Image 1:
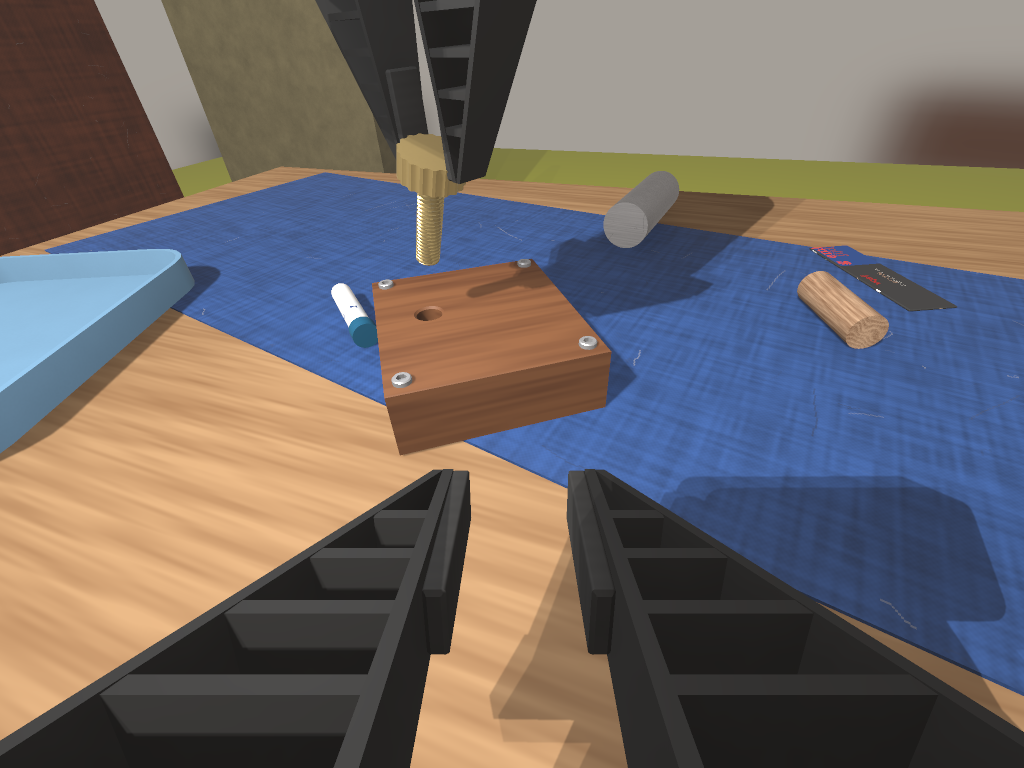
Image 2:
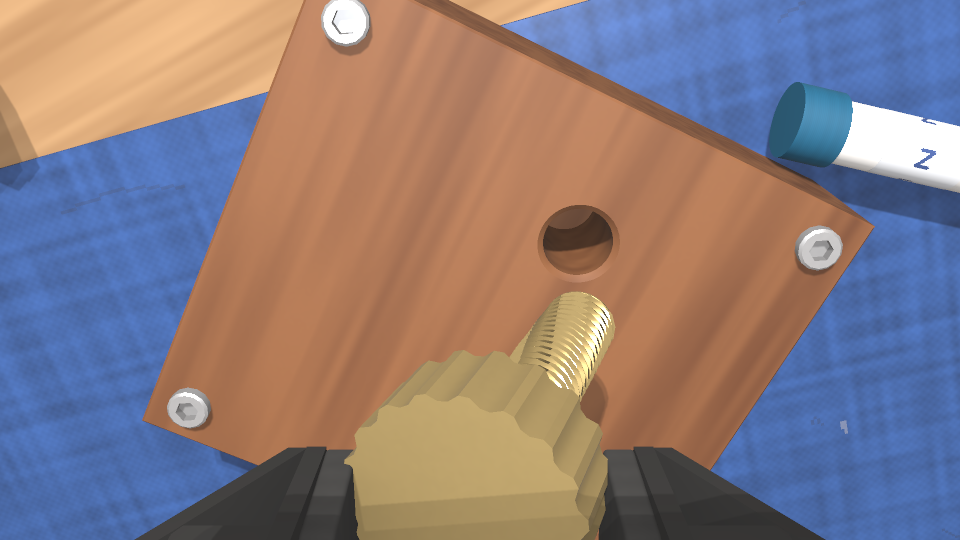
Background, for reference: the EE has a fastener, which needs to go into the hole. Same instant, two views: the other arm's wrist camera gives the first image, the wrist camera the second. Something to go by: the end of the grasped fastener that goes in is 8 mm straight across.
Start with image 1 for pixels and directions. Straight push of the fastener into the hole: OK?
No. Tilt the fastener's rear end 9 deg left and 18 deg away from the camera, pivoting on its leading end. Move the fastener 2.6 mm left and 0.7 mm away from the camera. Then guide it straight in.
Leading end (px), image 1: x=427, y=258
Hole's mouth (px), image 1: x=429, y=313
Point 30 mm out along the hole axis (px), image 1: x=415, y=230
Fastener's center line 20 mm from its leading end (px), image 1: x=430, y=204
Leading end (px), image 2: x=579, y=323
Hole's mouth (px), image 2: x=578, y=244
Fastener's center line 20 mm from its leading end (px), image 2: x=525, y=409
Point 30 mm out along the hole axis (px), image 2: x=610, y=346
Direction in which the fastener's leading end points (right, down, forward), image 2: [0.34, -0.33, 0.88]
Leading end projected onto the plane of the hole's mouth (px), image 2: x=563, y=257
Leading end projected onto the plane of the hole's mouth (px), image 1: x=436, y=313
